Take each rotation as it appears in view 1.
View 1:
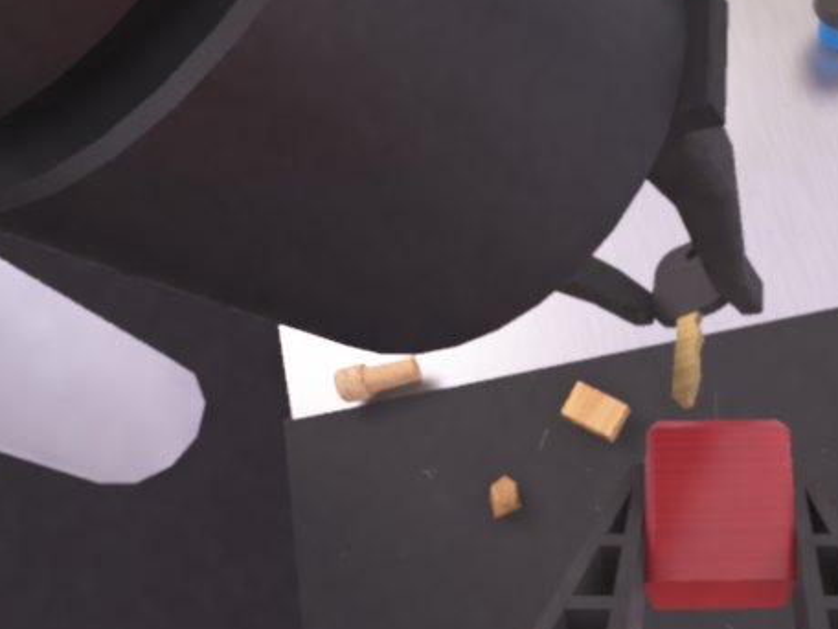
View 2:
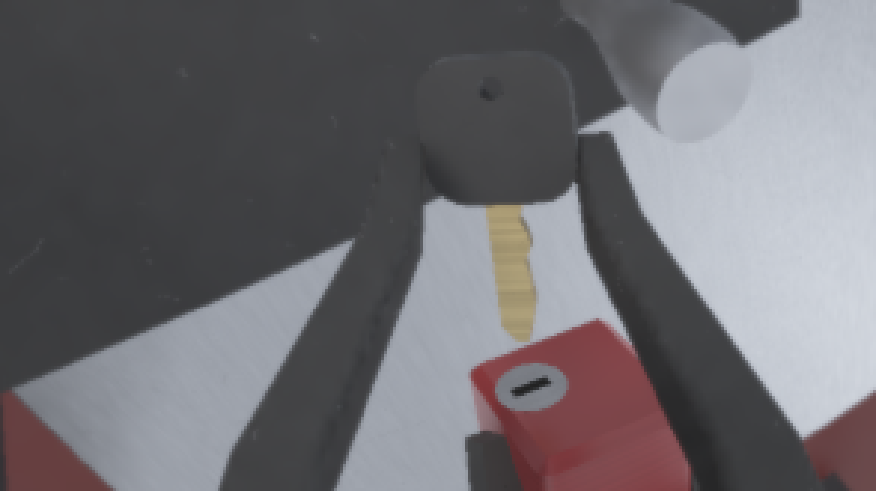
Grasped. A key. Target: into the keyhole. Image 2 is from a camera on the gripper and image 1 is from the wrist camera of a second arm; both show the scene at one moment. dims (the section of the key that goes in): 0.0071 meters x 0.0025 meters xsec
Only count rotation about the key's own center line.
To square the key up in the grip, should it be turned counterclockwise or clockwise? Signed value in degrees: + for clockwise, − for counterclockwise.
13.1
